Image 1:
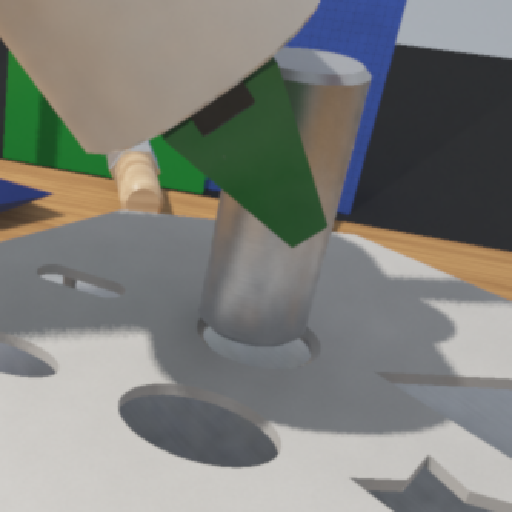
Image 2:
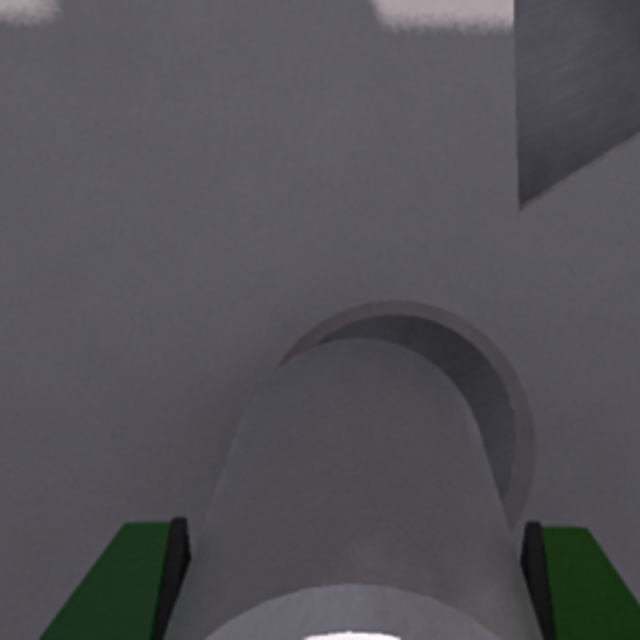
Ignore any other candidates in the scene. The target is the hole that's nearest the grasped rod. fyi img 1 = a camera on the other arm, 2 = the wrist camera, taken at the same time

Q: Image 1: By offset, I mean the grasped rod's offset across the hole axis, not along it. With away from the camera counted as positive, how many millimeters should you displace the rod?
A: -3.7 mm
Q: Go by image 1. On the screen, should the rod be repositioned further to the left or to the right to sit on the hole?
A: It should be repositioned further to the right.
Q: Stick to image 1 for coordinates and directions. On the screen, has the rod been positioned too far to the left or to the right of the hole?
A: It has been positioned too far to the left.
